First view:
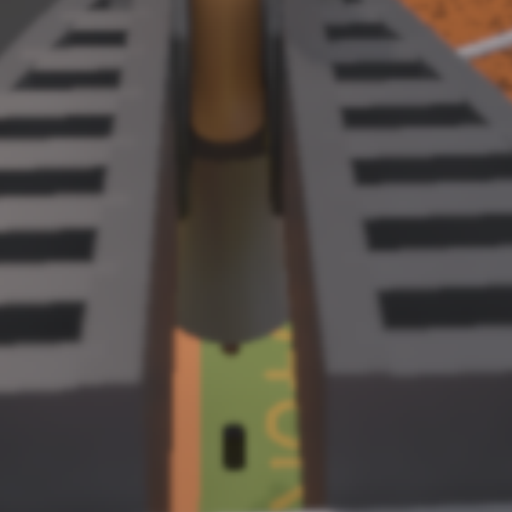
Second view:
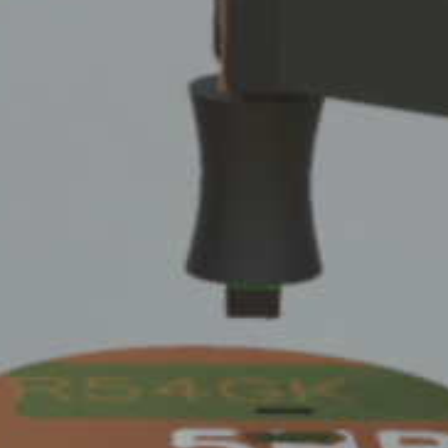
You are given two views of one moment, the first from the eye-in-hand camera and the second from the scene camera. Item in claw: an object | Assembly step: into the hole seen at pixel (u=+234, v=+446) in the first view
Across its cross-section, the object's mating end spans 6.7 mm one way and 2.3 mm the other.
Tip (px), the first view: (233, 335)
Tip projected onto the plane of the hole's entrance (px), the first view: (232, 417)
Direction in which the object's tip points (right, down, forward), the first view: [0.00, 0.91, 0.42]
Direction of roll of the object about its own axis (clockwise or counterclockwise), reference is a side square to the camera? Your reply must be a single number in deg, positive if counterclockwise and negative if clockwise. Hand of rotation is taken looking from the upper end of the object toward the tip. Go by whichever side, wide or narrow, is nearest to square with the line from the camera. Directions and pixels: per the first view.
-7.2
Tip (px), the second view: (252, 315)
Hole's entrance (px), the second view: (285, 410)
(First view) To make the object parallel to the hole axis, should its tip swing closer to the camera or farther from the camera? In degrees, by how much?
Farther, 1.1°
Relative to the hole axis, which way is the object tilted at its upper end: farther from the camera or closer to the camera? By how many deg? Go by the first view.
Farther, 1.1°
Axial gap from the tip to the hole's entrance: 12.0 mm
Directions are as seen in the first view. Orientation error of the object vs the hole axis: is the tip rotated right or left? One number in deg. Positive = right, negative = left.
1.2
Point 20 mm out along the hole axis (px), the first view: (234, 306)
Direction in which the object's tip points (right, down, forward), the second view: [0.01, 0.95, 0.32]
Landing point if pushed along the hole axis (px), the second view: (248, 410)
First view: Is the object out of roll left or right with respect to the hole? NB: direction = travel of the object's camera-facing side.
Left
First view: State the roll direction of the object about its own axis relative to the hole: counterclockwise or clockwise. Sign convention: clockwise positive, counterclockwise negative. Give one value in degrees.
7.2
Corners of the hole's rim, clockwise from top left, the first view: (221, 422), (245, 422), (247, 471), (222, 472)
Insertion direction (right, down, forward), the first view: [-0.03, 0.90, 0.43]
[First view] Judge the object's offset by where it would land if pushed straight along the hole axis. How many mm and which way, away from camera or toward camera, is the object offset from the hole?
4.5 mm away from the camera.
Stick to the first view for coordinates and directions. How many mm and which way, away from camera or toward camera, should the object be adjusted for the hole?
4.5 mm toward the camera.
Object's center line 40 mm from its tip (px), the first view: (226, 18)
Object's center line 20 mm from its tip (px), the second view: (256, 157)
